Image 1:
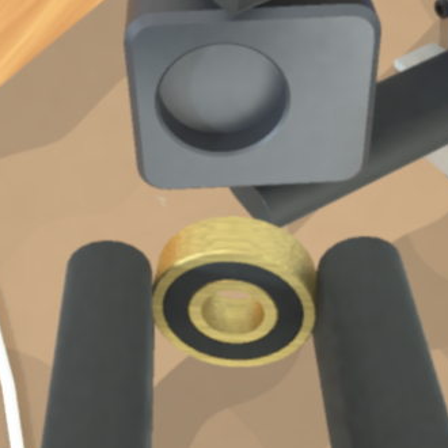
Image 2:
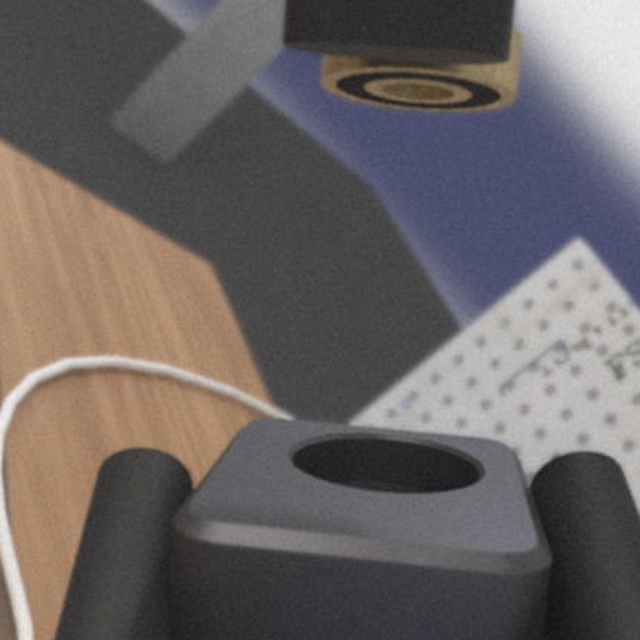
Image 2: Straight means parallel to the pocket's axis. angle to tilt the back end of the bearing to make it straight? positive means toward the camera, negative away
+7.2°
